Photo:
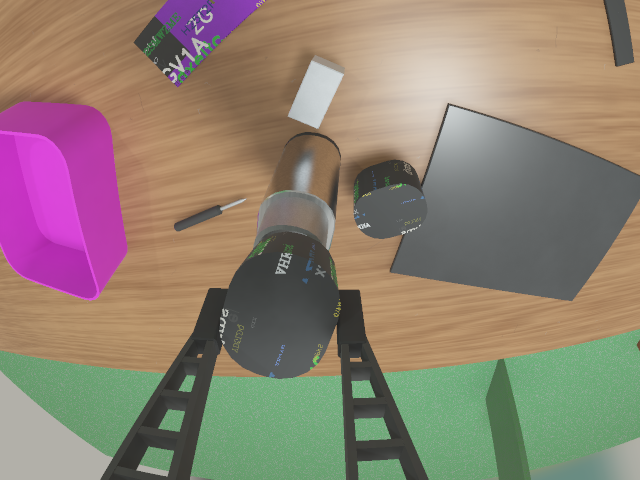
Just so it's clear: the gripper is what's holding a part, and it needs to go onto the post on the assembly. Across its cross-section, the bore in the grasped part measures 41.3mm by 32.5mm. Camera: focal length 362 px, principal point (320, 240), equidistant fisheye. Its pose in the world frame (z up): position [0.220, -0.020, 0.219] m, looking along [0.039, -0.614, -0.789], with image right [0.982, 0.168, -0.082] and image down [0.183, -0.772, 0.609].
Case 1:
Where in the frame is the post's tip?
(287, 262)
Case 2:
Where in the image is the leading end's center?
(286, 286)
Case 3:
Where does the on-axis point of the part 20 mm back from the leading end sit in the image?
(282, 304)
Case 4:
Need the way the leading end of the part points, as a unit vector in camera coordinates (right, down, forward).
[0.00, -0.21, 0.98]
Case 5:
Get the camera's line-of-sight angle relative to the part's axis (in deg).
20.0
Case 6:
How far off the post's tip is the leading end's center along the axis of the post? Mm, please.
16.2 mm
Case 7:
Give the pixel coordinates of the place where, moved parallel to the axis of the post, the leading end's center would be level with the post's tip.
(292, 260)
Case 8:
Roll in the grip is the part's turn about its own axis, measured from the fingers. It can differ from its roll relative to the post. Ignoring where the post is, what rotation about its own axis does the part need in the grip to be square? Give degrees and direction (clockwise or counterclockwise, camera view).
18.7° counterclockwise
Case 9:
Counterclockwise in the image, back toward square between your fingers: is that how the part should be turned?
Yes
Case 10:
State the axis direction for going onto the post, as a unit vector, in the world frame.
[0.00, 0.00, -1.00]
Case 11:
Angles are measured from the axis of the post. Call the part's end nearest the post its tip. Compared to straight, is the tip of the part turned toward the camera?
No
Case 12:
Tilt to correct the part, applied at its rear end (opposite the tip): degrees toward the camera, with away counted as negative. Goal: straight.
-26.0°
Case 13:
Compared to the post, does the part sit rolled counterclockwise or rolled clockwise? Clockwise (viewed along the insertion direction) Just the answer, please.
clockwise
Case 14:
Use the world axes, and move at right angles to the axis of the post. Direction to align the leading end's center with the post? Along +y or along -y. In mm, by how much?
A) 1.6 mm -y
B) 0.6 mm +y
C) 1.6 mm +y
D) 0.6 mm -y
A
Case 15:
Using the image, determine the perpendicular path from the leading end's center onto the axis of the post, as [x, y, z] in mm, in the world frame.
[-2.0, -1.6, 0.0]
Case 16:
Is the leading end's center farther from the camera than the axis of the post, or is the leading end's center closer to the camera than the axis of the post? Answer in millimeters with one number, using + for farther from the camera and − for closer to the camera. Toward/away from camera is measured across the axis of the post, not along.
-1.7
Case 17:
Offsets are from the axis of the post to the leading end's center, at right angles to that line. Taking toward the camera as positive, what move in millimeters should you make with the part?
-1.7 mm
